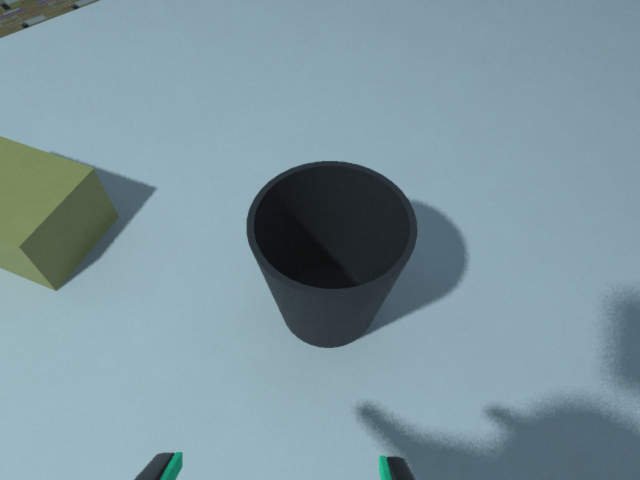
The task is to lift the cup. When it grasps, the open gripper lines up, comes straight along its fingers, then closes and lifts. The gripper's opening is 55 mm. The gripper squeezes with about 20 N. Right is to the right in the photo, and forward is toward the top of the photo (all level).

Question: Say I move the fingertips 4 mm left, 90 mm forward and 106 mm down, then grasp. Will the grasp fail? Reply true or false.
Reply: true

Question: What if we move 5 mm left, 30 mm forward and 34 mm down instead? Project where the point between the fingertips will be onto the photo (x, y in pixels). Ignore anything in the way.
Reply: (276, 395)

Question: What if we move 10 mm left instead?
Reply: (245, 460)

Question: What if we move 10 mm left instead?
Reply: (243, 460)

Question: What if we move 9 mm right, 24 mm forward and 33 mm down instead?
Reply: (312, 411)

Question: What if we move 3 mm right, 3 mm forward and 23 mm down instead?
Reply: (293, 467)
